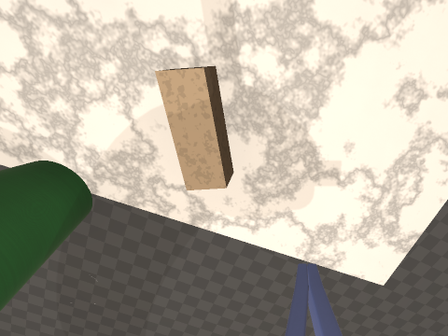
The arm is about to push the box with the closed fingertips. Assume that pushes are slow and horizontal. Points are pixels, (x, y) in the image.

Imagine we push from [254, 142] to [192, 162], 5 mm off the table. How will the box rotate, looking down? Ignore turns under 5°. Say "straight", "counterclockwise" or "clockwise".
clockwise
